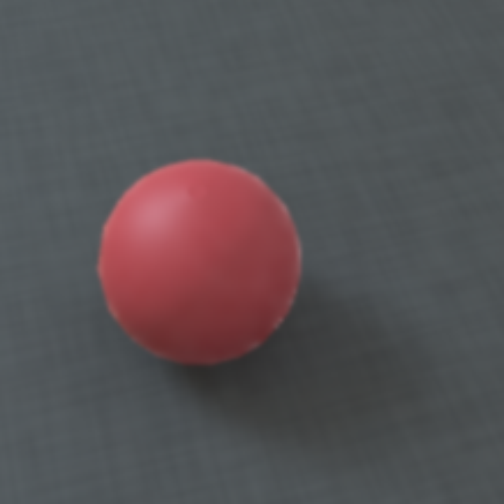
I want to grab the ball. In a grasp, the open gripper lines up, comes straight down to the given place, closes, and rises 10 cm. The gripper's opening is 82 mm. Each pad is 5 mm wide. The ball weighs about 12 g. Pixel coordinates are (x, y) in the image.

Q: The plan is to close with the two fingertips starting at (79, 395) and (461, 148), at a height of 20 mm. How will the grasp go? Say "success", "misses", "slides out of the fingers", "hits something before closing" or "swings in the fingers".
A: slides out of the fingers
